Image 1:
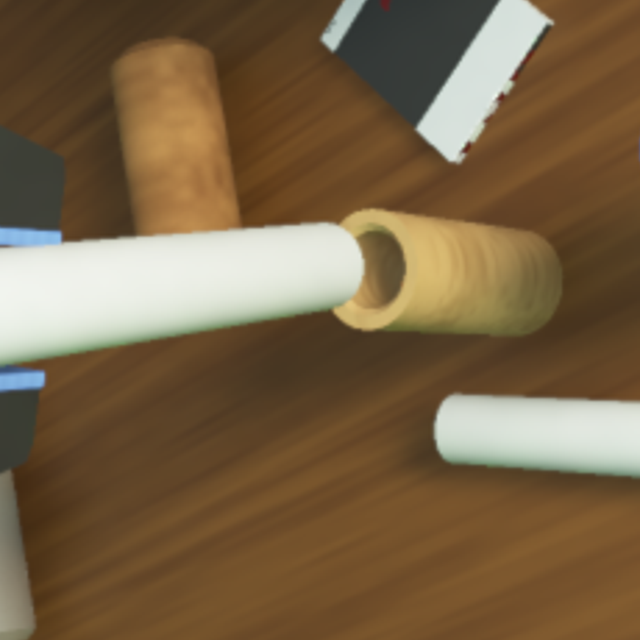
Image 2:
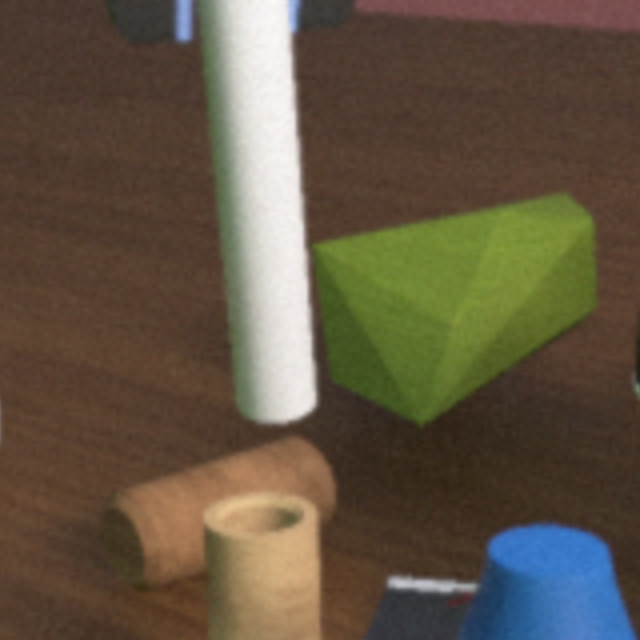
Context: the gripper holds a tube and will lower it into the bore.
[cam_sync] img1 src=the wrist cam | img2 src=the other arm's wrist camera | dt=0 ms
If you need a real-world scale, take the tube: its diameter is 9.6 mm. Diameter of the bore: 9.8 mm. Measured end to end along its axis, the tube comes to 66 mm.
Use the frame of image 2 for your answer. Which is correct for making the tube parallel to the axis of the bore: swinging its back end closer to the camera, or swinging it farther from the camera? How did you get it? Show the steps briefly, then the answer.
If it were straight, the tube would be seen about 70° from end-on
It's seen about 59° from end-on
Its back end leans 70 - 59 = 11° closer to the camera, so its tip points farther from the camera
Answer: farther

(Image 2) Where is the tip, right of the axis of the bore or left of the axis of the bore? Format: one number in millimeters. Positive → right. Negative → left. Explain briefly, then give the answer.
Tip at [276, 401], bore at [260, 514]
Gap along the axis ≈ 18.2 mm
Pushed straight in, it lands at [280, 538]
Its miss has a component of 19.7 px right
Scale that way ≈ 7.9 px/mm
Offset = 19.7 / 7.9 = 2.5 mm
Answer: 2.5

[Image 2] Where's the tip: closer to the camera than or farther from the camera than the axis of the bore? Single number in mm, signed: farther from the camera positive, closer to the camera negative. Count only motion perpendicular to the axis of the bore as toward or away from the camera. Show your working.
Image 2: tip at [276, 401], bore at [260, 514]
Image 1: tip at [325, 266], bore at [368, 269]
Let g be the gap along the axis, d the offset away from image 2's camera, and s the offset to the right in image 2
s ≈ 2.5 mm
In image 2 it looks 13.6 mm out along the axis: 0.92 g + 0.4 d = 13.6
In image 1 it looks 4.8 mm out along the axis: 0.61 g + 0.75 d - 0.26 s = 4.8
Solving: g = 18.0 mm, d = -7.4 mm
Answer: -7.4
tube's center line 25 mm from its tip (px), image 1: [197, 282]
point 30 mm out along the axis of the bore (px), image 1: [199, 254]
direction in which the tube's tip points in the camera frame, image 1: [0.49, -0.08, 0.87]
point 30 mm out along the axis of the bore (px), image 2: [252, 291]
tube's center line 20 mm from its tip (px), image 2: [263, 254]
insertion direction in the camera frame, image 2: [0.05, 0.94, 0.32]
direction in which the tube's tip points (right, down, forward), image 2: [0.10, 0.86, 0.50]
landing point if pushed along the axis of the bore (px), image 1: [420, 274]
